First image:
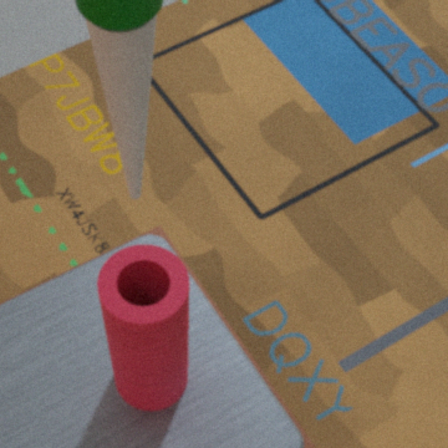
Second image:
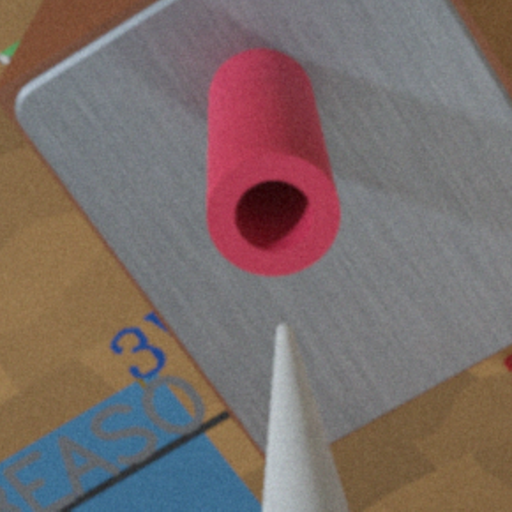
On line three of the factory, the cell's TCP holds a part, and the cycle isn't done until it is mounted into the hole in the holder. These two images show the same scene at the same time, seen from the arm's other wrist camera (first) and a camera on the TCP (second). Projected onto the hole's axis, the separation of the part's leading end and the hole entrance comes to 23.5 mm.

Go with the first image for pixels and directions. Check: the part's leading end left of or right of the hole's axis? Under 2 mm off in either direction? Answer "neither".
neither
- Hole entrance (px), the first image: (143, 282)
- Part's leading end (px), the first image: (135, 194)
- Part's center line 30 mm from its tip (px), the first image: (120, 16)
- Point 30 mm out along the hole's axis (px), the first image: (133, 164)
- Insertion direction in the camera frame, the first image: [-0.02, 0.42, 0.91]
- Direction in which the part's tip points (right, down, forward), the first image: [-0.02, 0.42, 0.91]
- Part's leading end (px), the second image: (285, 330)
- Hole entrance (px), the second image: (273, 215)
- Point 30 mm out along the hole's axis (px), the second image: (290, 371)
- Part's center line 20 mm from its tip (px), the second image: (301, 475)
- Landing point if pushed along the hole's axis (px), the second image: (273, 216)
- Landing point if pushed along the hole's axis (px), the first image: (142, 282)
